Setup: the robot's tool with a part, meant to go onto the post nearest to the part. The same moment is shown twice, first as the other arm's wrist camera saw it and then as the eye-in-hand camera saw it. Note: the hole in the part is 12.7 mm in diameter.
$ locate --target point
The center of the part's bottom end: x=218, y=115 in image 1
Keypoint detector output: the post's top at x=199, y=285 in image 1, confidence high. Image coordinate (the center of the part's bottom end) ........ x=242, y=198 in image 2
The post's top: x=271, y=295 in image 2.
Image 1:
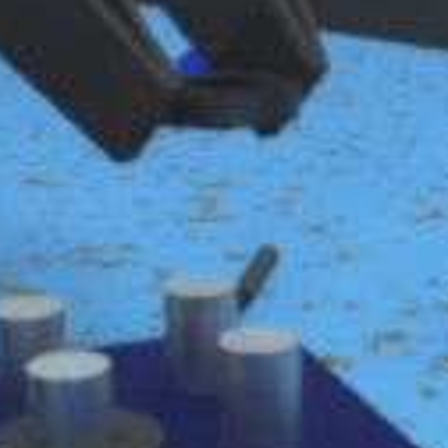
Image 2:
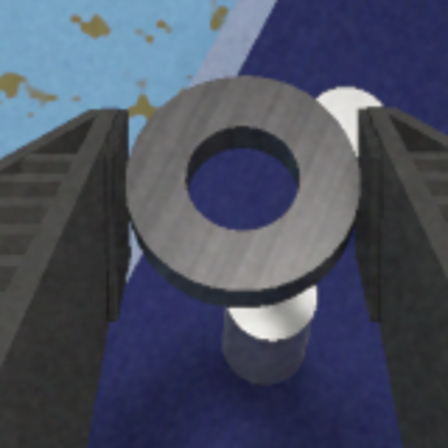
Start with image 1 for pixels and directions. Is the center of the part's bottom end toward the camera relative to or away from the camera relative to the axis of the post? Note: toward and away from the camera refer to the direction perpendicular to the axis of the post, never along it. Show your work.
Image 1: leading end at x=218, y=115, post at x=199, y=285
Image 2: leading end at x=242, y=198, post at x=271, y=295
Let g be the gap along the axis, d the offset away from image 1's camera, and s the offset to the right in image 1
s ≈ 3.8 mm
In image 1 it looks 26.7 mm out along the axis: 0.95 g + 0.3 d = 26.7
In image 2 it looks 9.9 mm out along the axis: 0.39 g - 0.78 d + 0.49 s = 9.9
Solving: g = 27.1 mm, d = 3.2 mm
Final answer: away
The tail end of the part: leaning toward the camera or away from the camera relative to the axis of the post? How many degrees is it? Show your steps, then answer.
If it were straight, the part would be seen about 78° from end-on
It's seen about 80° from end-on
Its tail end leans 80 - 78 = 2° away from the camera, so its leading end points toward the camera
Final answer: away, 2°
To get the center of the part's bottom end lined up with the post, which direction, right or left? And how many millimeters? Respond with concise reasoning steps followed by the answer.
Leading end at x=218, y=115, post at x=199, y=285
Gap along the axis ≈ 27.0 mm
Pushed straight on, it lands at x=223, y=278
Its miss has a component of 23.5 px right
Scale that way ≈ 6.25 px/mm
Offset = 23.5 / 6.25 = 3.8 mm
Final answer: left, 3.8 mm
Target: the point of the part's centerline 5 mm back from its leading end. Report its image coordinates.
x=217, y=84
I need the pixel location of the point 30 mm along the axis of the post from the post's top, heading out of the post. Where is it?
x=193, y=102
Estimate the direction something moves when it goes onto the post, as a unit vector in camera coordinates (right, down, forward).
[0.05, 0.92, 0.39]
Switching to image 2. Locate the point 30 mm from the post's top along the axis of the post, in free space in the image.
x=287, y=188
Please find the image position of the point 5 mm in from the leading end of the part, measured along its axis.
x=242, y=178
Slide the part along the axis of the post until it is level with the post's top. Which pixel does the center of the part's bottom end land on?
x=233, y=293
